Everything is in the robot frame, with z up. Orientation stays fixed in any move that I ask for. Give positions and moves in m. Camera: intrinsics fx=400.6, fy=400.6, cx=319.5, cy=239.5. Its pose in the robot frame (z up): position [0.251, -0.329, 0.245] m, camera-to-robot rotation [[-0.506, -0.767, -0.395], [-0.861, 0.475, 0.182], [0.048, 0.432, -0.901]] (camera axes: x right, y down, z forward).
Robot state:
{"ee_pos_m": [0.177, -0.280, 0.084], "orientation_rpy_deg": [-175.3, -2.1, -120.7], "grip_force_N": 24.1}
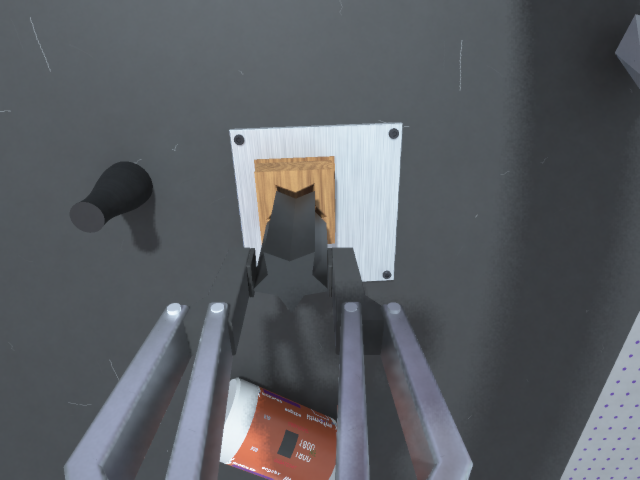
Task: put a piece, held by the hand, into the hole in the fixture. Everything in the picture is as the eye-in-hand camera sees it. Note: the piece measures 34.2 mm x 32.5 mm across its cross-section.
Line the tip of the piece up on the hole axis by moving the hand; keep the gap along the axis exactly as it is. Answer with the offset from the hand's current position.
[-0.002, 0.001, 0.000]

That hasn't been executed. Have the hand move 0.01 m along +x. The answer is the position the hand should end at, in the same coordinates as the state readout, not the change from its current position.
[0.187, -0.280, 0.084]
